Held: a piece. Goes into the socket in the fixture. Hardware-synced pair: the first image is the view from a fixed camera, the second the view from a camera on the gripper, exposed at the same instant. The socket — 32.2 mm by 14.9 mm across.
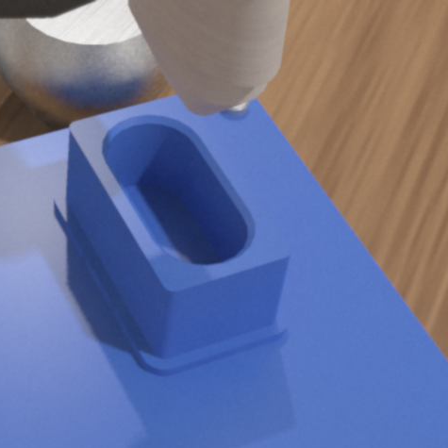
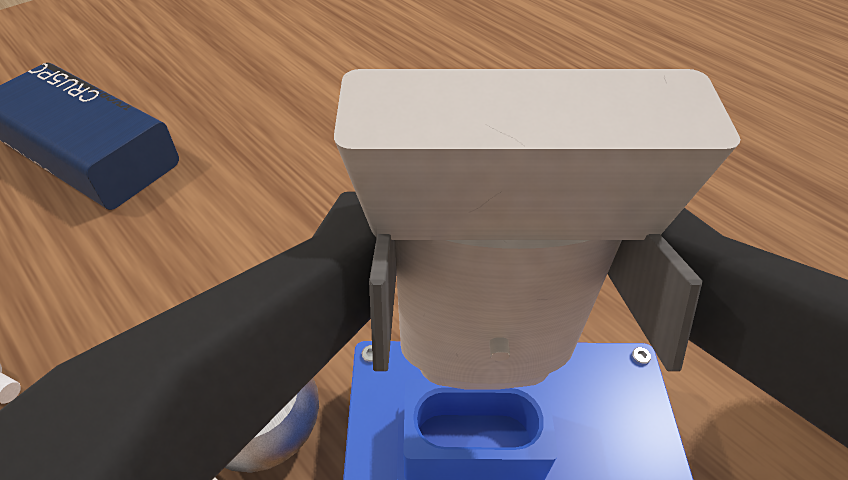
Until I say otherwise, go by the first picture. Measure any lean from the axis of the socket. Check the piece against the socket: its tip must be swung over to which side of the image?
Left
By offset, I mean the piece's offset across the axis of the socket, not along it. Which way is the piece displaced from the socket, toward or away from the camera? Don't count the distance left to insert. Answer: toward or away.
away
